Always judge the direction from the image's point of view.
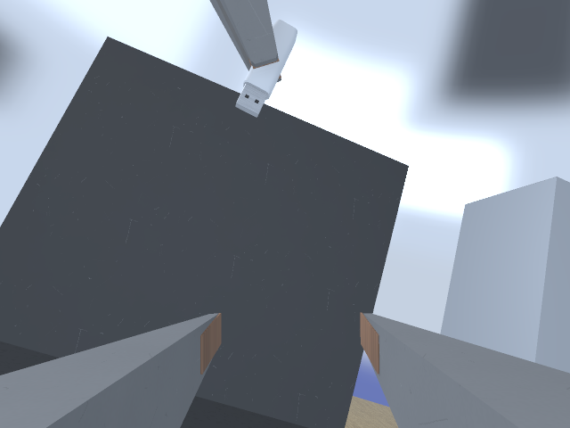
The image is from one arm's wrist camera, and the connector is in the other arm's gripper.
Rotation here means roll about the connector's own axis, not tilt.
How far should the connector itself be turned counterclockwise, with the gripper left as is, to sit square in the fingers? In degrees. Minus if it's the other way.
21
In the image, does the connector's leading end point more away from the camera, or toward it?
Toward
